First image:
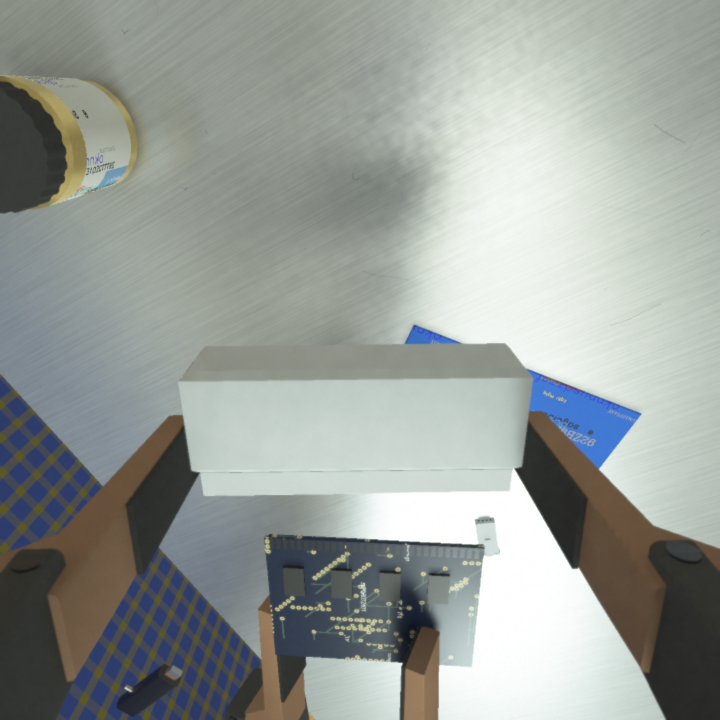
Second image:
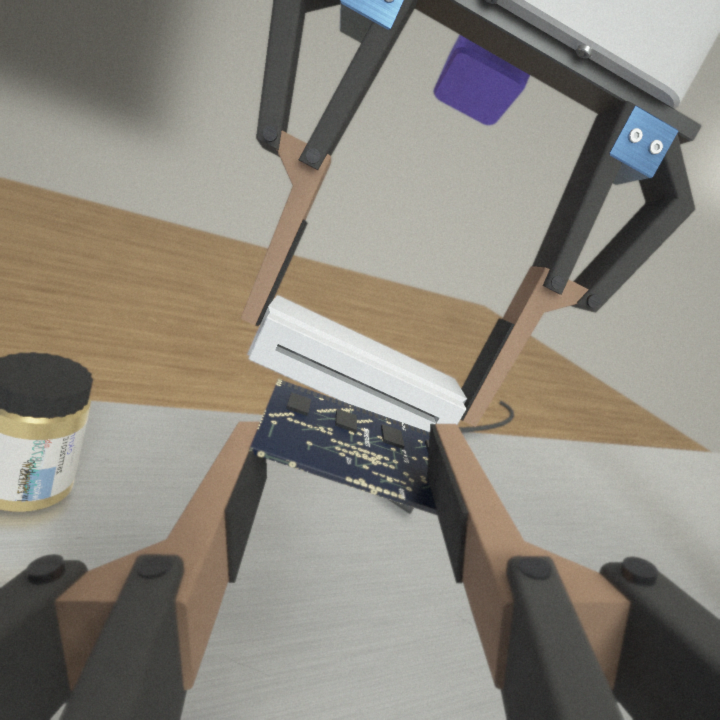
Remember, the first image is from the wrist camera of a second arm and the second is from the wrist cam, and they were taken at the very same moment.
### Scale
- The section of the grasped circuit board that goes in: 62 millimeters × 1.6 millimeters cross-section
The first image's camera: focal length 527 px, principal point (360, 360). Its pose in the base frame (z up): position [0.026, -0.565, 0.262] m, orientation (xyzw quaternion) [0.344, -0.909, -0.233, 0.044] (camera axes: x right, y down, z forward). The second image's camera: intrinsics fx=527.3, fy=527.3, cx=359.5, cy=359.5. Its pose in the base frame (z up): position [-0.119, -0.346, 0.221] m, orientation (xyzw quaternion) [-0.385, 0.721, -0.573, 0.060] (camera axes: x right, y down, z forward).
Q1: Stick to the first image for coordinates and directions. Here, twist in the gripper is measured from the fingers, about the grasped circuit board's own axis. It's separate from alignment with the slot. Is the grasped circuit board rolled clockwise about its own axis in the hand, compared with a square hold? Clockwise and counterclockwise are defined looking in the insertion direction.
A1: yes
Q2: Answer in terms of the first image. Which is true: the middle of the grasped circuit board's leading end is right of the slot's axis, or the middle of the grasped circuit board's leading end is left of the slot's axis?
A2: right
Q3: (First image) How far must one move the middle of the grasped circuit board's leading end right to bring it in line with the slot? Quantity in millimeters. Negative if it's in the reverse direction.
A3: -4.2
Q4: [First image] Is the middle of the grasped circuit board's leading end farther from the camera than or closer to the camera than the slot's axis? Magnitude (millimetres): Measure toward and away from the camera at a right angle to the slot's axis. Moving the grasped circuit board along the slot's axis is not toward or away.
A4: 0.3 mm farther
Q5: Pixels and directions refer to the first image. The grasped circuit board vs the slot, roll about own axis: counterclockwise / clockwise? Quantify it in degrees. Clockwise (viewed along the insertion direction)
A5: 5.1 degrees counterclockwise
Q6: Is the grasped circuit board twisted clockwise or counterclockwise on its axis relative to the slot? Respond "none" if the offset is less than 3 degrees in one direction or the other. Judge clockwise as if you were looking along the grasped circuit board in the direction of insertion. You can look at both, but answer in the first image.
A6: counterclockwise
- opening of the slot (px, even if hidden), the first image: (357, 475)
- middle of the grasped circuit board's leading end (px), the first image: (372, 540)
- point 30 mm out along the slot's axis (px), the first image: (358, 563)
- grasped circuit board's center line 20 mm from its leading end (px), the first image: (372, 594)
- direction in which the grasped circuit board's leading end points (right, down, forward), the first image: [-0.01, -0.92, -0.38]
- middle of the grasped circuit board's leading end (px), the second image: (372, 414)
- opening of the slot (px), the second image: (359, 384)
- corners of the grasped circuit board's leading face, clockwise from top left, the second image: (281, 379), (460, 442), (458, 447), (279, 384)
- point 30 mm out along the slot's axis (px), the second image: (360, 417)
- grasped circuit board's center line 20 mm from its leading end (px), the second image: (375, 441)
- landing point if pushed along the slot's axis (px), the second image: (369, 390)
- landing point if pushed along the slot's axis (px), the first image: (373, 474)
